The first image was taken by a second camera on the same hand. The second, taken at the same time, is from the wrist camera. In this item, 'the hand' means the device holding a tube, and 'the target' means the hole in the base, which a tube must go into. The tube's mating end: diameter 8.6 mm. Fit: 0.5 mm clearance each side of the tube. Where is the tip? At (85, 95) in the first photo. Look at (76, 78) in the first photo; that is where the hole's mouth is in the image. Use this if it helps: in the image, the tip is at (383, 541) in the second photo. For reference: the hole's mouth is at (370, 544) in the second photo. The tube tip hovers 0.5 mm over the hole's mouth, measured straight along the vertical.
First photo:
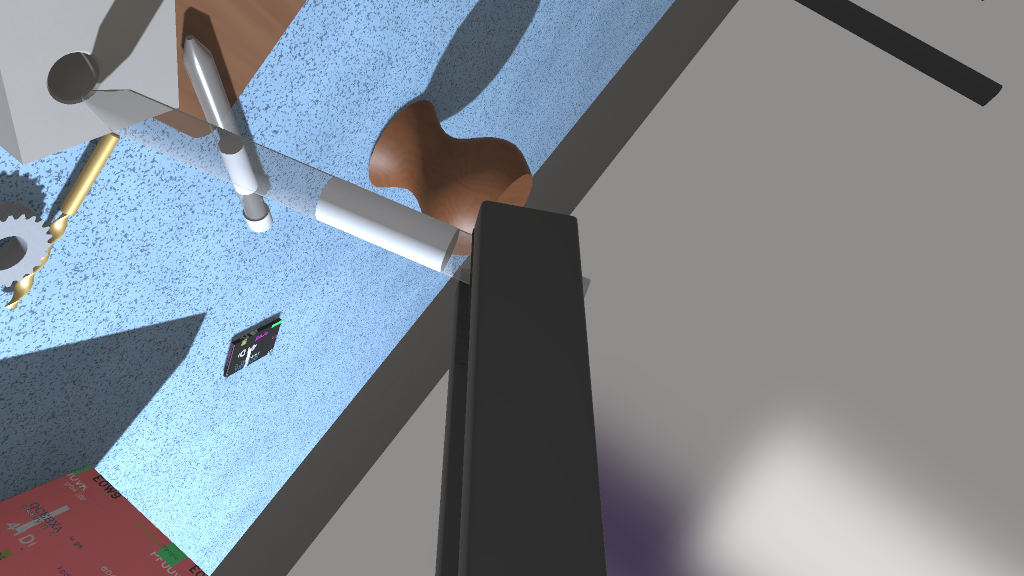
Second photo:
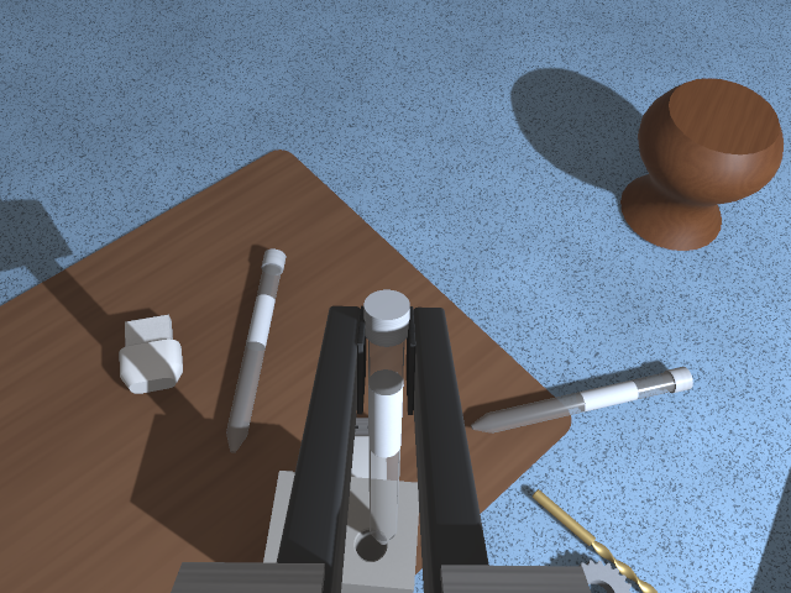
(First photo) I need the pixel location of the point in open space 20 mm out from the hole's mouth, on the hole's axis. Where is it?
(151, 137)
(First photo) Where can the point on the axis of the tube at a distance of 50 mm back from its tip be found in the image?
(331, 200)
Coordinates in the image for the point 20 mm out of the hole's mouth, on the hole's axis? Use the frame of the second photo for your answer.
(370, 527)
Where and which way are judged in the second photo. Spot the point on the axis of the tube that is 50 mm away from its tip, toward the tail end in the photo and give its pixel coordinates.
(384, 442)
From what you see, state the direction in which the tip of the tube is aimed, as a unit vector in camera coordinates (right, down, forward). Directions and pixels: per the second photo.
[-0.02, 0.76, 0.65]
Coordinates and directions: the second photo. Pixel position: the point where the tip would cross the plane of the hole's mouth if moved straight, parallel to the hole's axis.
(383, 542)
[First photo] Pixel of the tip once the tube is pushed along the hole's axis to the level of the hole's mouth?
(84, 94)
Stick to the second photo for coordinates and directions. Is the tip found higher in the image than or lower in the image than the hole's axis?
Higher
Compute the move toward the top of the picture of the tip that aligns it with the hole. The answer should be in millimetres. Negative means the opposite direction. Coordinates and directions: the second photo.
-0.8
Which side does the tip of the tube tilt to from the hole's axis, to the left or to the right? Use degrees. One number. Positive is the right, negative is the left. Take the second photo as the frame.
+1
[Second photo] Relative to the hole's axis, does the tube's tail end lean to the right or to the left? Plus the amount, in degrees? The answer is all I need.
Left, 1°
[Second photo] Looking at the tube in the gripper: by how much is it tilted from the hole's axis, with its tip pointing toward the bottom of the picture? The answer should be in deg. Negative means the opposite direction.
+16
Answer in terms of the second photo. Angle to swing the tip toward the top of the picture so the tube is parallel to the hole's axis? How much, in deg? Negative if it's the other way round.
+16
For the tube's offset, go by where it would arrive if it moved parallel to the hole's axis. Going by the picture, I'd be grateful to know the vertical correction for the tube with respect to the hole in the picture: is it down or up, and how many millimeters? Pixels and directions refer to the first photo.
Up, 1.4 mm
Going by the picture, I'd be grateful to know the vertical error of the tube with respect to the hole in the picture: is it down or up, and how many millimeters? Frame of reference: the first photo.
Down, 1.4 mm
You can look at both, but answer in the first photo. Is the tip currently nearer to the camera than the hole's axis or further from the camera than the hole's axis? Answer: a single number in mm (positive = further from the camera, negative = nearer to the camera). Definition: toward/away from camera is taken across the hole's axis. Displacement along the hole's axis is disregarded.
+3.8
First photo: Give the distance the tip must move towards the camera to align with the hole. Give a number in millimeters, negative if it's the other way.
+3.8
